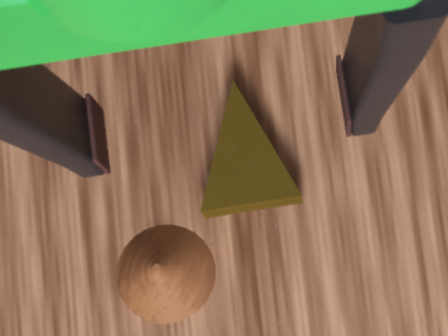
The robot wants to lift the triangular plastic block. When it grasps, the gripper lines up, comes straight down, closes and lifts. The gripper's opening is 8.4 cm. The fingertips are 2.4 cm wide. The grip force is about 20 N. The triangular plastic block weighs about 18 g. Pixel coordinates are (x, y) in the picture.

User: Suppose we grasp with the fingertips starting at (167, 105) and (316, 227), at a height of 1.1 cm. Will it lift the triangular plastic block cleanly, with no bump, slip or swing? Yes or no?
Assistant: Yes
